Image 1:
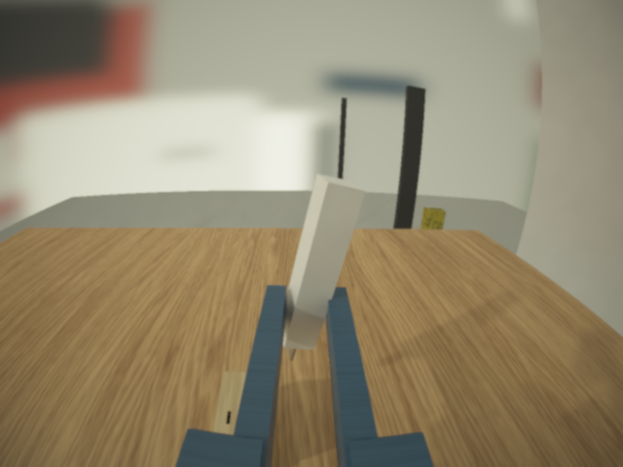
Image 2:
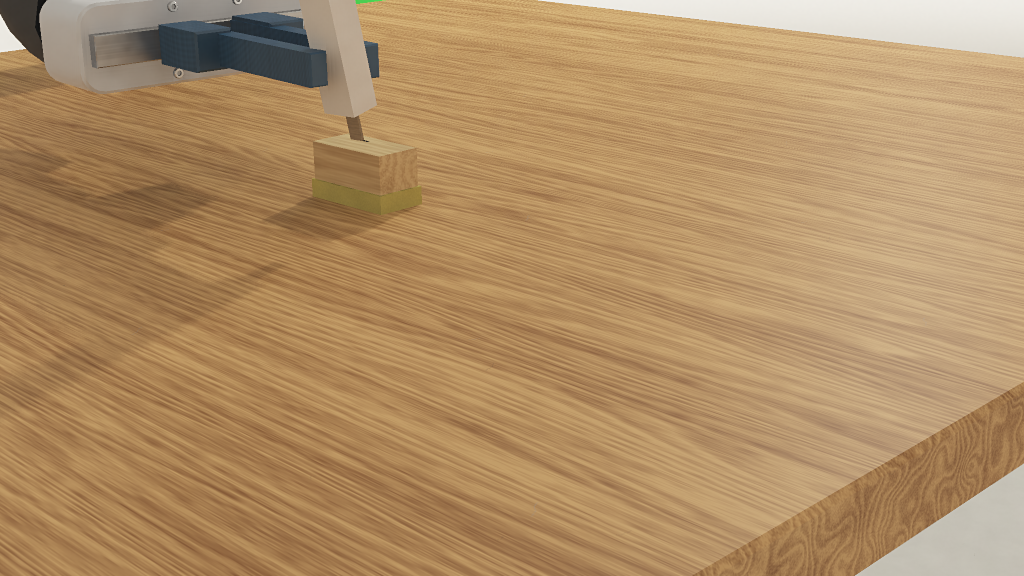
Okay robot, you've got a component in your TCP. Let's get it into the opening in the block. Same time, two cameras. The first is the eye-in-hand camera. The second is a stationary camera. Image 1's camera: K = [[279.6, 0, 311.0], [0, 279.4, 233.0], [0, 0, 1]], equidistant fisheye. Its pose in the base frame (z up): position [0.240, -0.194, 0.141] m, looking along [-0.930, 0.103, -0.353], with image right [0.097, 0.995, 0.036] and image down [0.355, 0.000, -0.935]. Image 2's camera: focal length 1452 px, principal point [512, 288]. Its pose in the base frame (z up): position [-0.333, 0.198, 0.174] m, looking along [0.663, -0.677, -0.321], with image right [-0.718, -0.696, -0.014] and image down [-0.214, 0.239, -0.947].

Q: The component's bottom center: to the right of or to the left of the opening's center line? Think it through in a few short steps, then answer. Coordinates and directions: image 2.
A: Bottom at [357, 139], opening at [363, 140]
Gap along the axis ≈ 10.3 mm
Pushed straight in, it lands at [358, 163]
Its miss has a component of 5.8 px left
Scale that way ≈ 2.27 px/mm
Offset = 5.8 / 2.27 = 2.6 mm
Final answer: left

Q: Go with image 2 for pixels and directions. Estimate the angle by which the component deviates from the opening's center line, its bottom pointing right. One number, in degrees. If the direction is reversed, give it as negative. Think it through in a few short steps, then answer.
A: Bottom at [357, 139]
50 mm back along its center line: [332, 27]
If it were straight, that would be at [351, 21]
The difference has a component of 18.8 px left
At about 2.43 px/mm, that's 18.8 / 2.43 = 7.7 mm
Its tail end leans asin(7.7 / 50) = 9° that way, so its bottom points right
Final answer: 9

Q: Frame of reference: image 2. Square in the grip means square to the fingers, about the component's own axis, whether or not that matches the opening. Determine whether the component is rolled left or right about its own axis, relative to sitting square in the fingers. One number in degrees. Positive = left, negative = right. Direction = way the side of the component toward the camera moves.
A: -11

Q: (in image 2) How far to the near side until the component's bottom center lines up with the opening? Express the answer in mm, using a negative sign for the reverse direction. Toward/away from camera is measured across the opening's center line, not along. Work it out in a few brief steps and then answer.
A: Image 2: bottom at [357, 139], opening at [363, 140]
Image 1: bottom at [290, 356], opening at [228, 417]
Let g be the gap along the axis, d the offset away from image 2's camera, and s the offset to the right in image 2
s ≈ -2.6 mm
In image 2 it looks 0.5 mm out along the axis: 0.98 g + 0.22 d = 0.5
In image 1 it looks 38.7 mm across the axis (right is positive): -0.87 d - 0.49 s = 38.7
Solving: g = 10.2 mm, d = -43.0 mm
Final answer: -43.0

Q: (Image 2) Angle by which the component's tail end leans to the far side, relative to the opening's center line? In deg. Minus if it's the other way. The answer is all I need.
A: -8

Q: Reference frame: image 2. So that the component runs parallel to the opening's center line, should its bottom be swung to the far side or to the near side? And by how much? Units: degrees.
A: near side, 8 deg
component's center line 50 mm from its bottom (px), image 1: [314, 271]
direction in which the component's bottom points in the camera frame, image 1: [-0.24, 0.92, 0.32]
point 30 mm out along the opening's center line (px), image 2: [360, 75]
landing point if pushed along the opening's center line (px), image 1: [290, 369]
